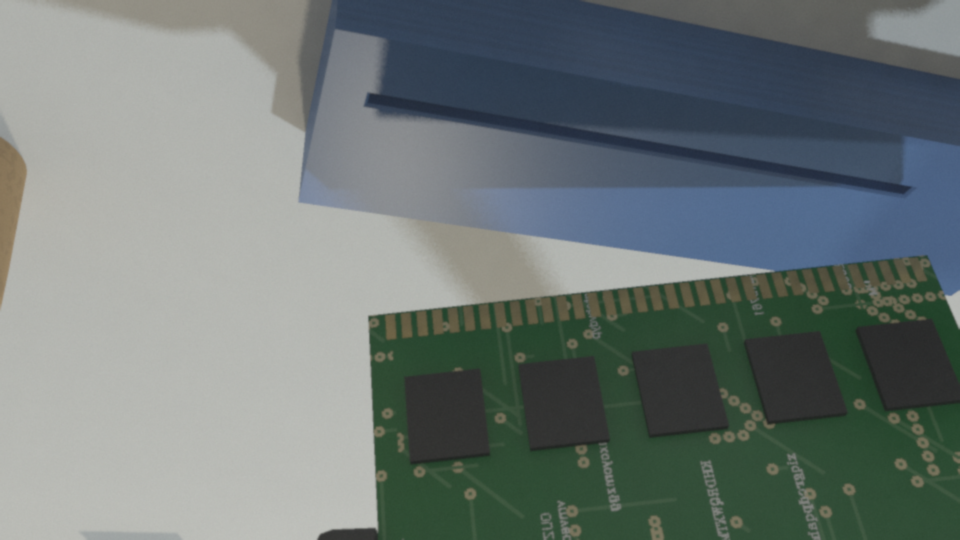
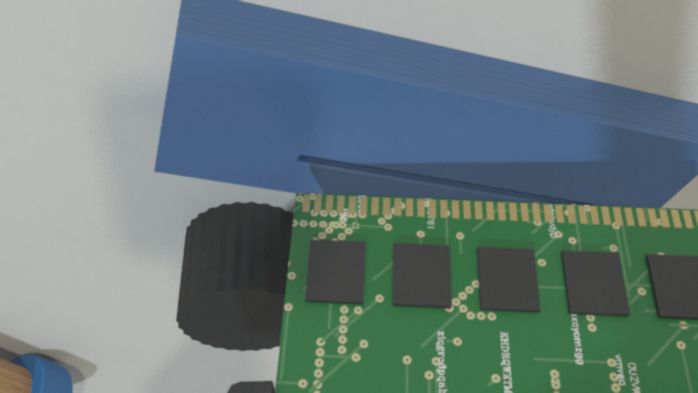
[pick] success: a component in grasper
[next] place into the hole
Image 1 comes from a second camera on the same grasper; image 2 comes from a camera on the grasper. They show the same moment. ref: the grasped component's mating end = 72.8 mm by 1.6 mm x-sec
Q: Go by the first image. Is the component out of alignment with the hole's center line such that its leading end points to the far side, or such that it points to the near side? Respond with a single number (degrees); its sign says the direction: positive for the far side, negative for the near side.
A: 3

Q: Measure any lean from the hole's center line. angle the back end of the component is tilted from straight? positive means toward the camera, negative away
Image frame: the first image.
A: +3°

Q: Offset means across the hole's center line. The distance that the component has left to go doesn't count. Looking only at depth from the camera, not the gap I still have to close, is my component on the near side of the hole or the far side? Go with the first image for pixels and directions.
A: It's on the far side.

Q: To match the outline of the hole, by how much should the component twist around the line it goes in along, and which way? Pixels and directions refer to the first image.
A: Clockwise, 18°.

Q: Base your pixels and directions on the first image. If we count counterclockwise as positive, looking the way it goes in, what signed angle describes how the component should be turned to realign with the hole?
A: -18°

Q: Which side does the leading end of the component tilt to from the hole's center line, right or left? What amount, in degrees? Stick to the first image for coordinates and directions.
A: 6° left

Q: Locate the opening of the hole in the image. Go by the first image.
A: (658, 149)

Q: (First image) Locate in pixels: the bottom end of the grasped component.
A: (648, 287)

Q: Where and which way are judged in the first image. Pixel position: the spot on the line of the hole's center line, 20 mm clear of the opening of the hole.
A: (675, 289)

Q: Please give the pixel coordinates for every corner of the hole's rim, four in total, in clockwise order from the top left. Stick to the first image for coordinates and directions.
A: (379, 96), (906, 187), (896, 195), (376, 107)

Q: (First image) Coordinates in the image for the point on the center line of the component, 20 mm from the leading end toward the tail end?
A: (682, 428)

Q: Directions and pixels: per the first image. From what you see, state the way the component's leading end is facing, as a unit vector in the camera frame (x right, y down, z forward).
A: [-0.10, -0.83, 0.55]

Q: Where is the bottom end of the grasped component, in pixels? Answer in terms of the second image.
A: (502, 203)

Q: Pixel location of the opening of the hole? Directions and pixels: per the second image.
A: (475, 188)

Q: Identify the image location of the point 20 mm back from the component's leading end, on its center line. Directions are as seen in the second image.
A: (510, 307)

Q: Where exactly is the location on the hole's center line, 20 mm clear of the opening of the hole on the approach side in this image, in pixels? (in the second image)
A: (492, 274)

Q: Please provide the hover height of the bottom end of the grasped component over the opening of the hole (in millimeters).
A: 12.8

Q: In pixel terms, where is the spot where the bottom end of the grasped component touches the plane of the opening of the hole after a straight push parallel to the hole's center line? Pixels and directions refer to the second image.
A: (490, 148)

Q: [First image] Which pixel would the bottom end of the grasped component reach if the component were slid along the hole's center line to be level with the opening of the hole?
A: (639, 205)
